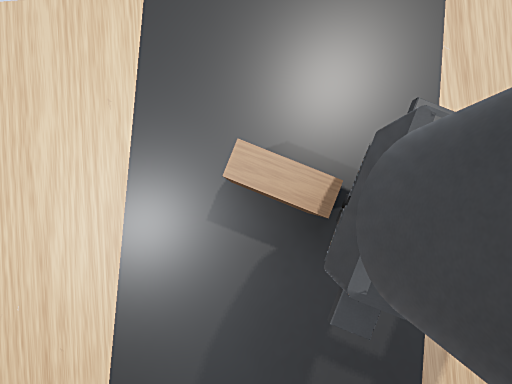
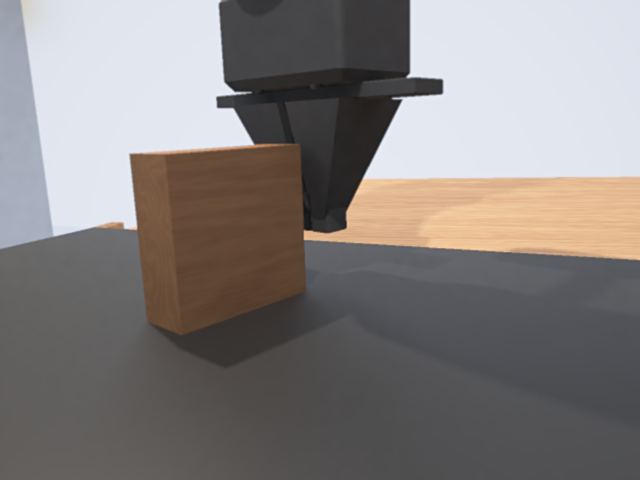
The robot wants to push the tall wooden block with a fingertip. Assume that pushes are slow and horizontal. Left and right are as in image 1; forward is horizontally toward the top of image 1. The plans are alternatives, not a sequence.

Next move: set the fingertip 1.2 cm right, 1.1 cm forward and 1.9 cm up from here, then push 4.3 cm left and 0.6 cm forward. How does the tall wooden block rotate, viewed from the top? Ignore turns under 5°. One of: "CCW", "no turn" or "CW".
no turn

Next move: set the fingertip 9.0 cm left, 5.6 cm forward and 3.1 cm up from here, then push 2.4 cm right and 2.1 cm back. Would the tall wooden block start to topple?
No

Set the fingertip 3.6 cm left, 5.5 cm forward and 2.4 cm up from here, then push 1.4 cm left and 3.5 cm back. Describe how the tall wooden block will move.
It starts to tip over.

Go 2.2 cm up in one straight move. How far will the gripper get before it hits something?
All the way

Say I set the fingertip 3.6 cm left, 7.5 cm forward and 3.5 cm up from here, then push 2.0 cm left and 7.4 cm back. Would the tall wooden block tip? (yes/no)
yes

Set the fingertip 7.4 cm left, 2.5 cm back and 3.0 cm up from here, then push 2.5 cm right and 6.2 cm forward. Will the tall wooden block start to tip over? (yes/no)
yes

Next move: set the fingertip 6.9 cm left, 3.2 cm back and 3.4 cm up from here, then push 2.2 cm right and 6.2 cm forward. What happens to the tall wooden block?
It starts to tip over.

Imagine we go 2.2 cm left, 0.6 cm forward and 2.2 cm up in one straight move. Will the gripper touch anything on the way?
Yes.

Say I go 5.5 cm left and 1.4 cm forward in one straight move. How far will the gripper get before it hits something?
About 0.6 cm
